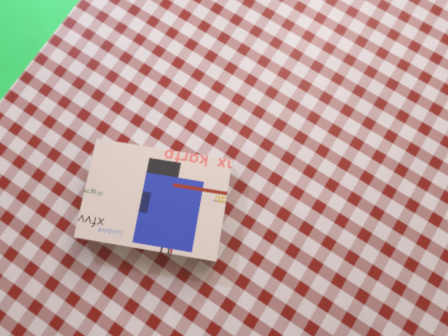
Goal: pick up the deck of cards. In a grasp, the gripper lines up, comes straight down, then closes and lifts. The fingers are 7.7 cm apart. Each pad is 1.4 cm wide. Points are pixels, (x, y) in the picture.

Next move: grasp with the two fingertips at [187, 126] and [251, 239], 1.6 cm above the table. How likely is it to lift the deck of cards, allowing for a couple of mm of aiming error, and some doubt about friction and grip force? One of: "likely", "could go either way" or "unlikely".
unlikely
